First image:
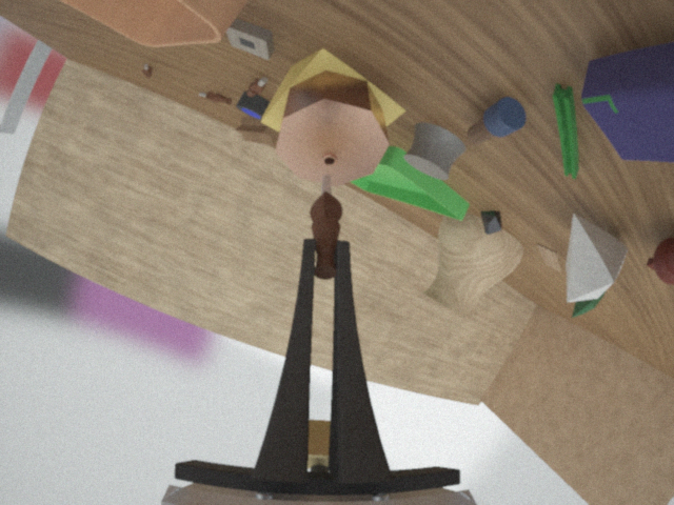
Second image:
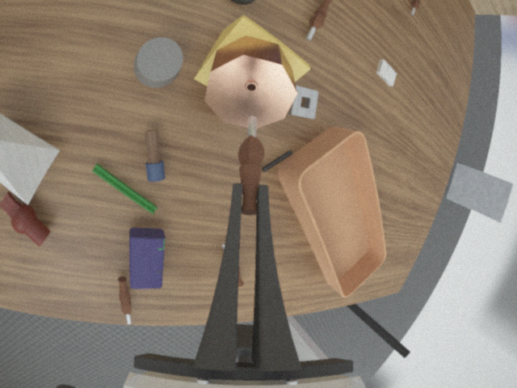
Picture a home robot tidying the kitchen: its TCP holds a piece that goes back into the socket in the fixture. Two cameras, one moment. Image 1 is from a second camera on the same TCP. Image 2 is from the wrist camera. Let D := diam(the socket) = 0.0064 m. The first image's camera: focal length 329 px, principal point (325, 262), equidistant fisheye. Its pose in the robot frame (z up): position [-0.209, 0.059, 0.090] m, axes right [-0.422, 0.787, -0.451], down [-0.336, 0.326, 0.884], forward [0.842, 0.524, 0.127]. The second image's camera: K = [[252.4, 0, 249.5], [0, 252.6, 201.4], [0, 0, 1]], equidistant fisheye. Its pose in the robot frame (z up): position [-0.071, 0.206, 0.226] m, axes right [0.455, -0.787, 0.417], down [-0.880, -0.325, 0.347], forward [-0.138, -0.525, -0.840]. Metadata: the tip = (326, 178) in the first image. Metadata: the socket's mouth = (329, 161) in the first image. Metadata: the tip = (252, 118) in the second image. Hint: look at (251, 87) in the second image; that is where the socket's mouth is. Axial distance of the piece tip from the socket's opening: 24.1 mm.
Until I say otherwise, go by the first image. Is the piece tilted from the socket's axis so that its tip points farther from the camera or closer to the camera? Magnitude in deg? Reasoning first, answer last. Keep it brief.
Tip at (326, 178)
50 mm back along its center line: (325, 244)
If it were straight, that would be at (324, 254)
The difference has a component of 9.3 px closer to the camera
At about 1.18 px/mm, that's 9.3 / 1.18 = 7.9 mm
Its rear end leans asin(7.9 / 50) = 9° that way, so its tip points farther from the camera
Final answer: 9 degrees farther
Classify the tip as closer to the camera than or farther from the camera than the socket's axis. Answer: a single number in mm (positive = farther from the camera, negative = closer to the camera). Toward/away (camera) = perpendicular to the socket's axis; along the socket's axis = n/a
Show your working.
The first image: tip at (326, 178), socket at (329, 161)
The second image: tip at (252, 118), socket at (251, 87)
Let g be the gap along the axis, d the offset away from the first image's camera, and s the offset to the right in the first image
s ≈ -1.3 mm
In the first image it looks 9.5 mm out along the axis: 0.67 g + 0.74 d = 9.5
In the second image it looks 21.0 mm out along the axis: 0.56 g - 0.83 d + 0.01 s = 21.0
Solving: g = 24.1 mm, d = -9.0 mm
Final answer: -9.0
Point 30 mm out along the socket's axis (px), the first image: (328, 196)
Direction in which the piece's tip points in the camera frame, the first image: [0.01, -0.77, 0.63]
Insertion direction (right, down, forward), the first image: [0.02, -0.86, 0.50]
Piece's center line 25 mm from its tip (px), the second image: (251, 149)
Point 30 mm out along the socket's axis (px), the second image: (250, 113)
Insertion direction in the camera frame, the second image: [0.02, -0.87, 0.50]
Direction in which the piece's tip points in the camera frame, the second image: [0.03, -0.93, 0.36]
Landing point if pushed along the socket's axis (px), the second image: (253, 97)
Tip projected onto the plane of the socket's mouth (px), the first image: (327, 150)
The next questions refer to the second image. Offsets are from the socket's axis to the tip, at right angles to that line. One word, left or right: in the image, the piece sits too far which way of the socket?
right
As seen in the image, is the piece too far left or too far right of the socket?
Too far right
